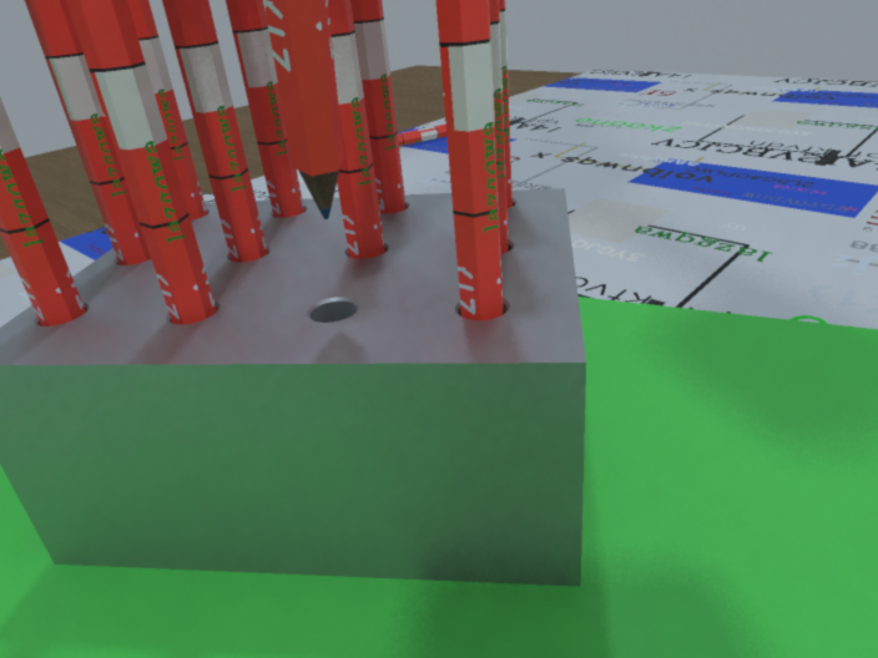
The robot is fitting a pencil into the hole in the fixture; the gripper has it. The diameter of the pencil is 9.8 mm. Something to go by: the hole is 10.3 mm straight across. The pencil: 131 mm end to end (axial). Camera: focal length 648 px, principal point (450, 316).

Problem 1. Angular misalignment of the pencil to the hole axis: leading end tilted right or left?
left

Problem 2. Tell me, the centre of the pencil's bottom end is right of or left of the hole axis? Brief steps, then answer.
Leading end at (326, 218), hole at (333, 309)
Gap along the axis ≈ 21.9 mm
Pushed straight in, it lands at (343, 314)
Its miss has a component of 9.5 px right
Scale that way ≈ 4.68 px/mm
Offset = 9.5 / 4.68 = 2.0 mm
Answer: right

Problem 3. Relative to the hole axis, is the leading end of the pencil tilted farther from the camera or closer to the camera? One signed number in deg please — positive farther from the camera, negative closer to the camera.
17

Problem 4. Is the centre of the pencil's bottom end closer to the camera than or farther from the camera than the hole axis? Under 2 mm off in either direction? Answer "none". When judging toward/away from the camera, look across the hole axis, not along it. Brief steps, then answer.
Leading end at (326, 218), hole at (333, 309)
Gap along the axis ≈ 21.9 mm
Pushed straight in, it lands at (343, 314)
Its miss has a component of 7.0 px closer to the camera
Scale that way ≈ 2.1 px/mm
Offset = 7.0 / 2.1 = 3.3 mm
Answer: closer

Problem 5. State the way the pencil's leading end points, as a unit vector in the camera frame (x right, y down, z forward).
[-0.02, 0.71, 0.70]

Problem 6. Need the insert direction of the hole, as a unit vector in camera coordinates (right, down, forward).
[0.08, 0.87, 0.48]

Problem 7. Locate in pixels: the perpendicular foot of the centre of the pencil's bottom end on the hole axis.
(315, 214)
